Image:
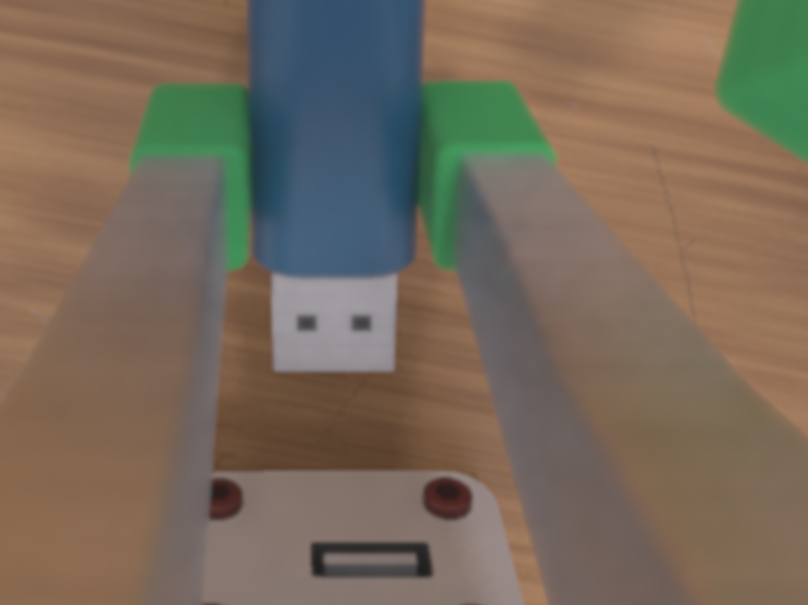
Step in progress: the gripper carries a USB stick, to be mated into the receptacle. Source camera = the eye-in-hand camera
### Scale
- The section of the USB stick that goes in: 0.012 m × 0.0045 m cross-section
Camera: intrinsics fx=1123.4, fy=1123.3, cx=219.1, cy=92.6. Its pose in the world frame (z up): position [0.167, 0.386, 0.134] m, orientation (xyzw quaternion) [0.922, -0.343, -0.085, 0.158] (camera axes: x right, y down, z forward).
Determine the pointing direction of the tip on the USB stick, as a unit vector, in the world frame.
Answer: [-0.64, -0.77, 0.01]
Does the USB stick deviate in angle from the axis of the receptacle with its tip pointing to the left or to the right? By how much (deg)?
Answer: 0.9° left
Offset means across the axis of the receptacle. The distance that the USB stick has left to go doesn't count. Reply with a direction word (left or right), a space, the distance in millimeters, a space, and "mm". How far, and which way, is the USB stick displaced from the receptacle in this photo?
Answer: left 3.8 mm
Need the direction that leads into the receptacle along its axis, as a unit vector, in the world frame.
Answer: [-0.63, -0.78, 0.00]
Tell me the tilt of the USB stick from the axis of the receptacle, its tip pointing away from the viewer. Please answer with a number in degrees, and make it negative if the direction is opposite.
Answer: -0.7
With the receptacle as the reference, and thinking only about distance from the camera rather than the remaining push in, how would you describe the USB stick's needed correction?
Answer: Closer to the camera
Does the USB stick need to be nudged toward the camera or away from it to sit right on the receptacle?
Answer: Toward it
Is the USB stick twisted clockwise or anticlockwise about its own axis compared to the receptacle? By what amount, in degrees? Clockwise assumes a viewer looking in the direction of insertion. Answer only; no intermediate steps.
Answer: 0.0°
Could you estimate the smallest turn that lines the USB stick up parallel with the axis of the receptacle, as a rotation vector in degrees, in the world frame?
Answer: [0, 0, 1]
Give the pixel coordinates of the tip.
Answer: (332, 360)
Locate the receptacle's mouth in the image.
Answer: (370, 559)
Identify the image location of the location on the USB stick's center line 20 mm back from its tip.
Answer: (334, 179)
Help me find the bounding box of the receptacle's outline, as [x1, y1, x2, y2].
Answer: [309, 541, 435, 577]
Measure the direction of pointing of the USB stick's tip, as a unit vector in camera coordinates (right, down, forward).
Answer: [0.03, 0.94, 0.34]
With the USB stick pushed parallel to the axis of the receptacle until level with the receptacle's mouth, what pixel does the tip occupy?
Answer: (334, 535)
